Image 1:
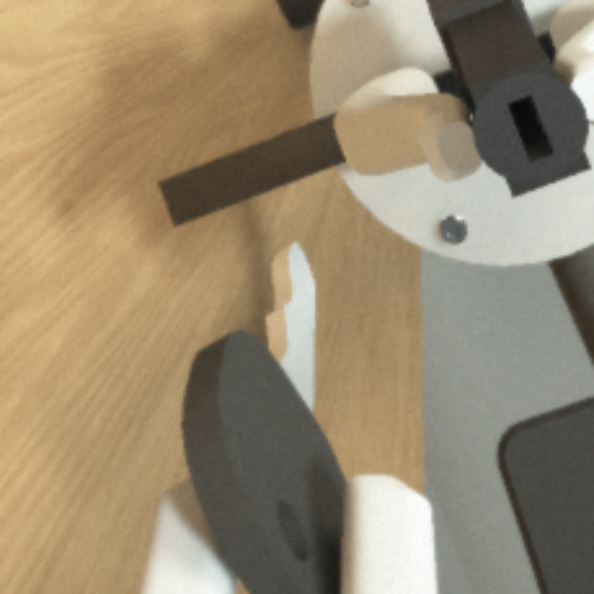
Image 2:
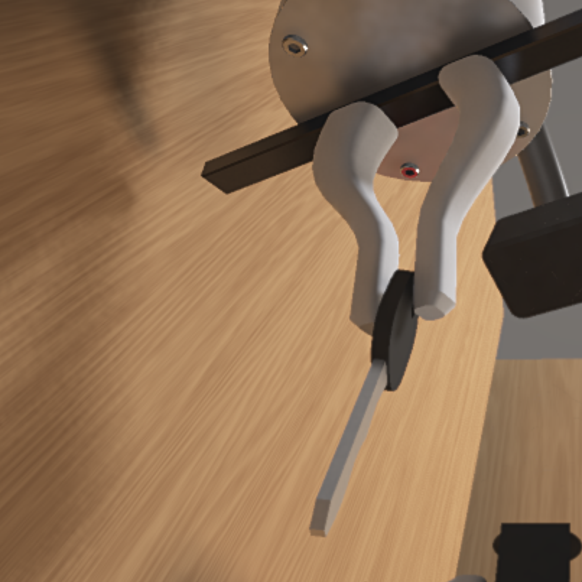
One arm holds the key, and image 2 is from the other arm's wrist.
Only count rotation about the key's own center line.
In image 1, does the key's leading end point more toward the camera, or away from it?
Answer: Away

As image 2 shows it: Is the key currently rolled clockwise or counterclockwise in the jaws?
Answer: Clockwise

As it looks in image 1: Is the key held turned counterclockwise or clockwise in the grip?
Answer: Counterclockwise

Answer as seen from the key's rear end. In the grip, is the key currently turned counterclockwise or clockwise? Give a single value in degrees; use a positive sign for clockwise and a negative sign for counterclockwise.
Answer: -30
